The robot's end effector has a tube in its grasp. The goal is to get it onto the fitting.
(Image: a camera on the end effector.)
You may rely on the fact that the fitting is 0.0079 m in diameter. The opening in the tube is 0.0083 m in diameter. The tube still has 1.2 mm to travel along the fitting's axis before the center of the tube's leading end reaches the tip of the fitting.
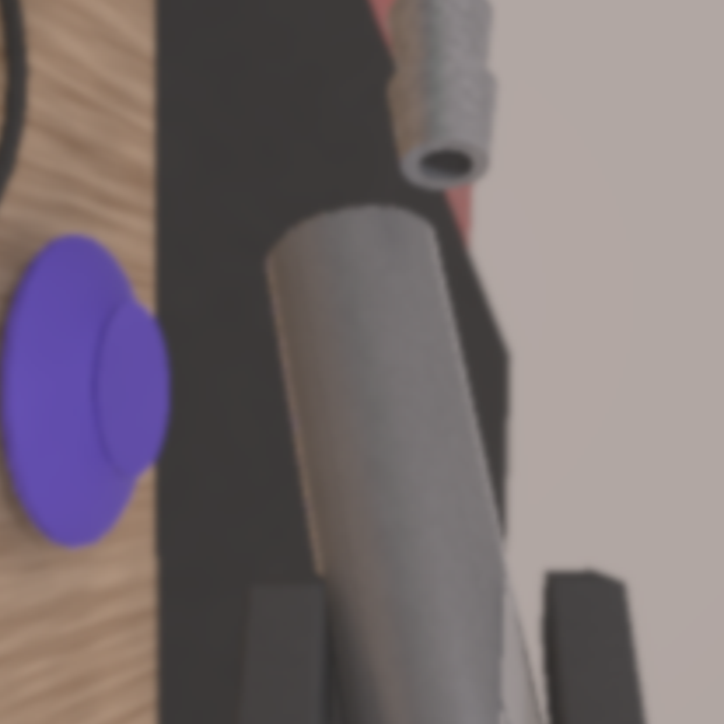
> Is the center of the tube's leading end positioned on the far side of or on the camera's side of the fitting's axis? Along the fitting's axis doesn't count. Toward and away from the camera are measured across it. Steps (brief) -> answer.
Leading end at [350, 248], fitting at [445, 165]
Gap along the axis ≈ 1.2 mm
Pushed straight on, it lands at [350, 235]
Its miss has a component of 68.4 px away from the camera
Scale that way ≈ 7.4 px/mm
Offset = 68.4 / 7.4 = 9.2 mm
=> Far side
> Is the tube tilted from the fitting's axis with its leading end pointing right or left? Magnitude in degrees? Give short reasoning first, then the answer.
Leading end at [350, 248]
30 mm back along its center line: [427, 645]
If it were straight, that would be at [348, 648]
The difference has a component of 78.5 px right
At about 15.34 px/mm, that's 78.5 / 15.34 = 5.1 mm
Its back end leans asin(5.1 / 30) = 10° that way, so its leading end points left
=> Left, 10°
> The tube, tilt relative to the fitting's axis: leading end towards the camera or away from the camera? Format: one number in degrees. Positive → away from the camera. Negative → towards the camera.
-2
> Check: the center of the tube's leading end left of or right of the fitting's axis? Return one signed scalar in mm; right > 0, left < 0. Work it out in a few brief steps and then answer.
Leading end at [350, 248], fitting at [445, 165]
Gap along the axis ≈ 1.2 mm
Pushed straight on, it lands at [350, 235]
Its miss has a component of 96.3 px left
Scale that way ≈ 13.83 px/mm
Offset = 96.3 / 13.83 = 7.0 mm
=> -7.0
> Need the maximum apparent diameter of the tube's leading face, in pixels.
168 px
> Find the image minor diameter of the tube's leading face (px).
79 px
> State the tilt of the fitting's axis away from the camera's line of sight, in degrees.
56°
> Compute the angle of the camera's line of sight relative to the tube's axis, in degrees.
62°
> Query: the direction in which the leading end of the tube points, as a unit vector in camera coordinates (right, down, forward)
[-0.17, -0.88, 0.44]
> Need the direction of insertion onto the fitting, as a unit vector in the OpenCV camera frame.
[0.00, -0.88, 0.48]
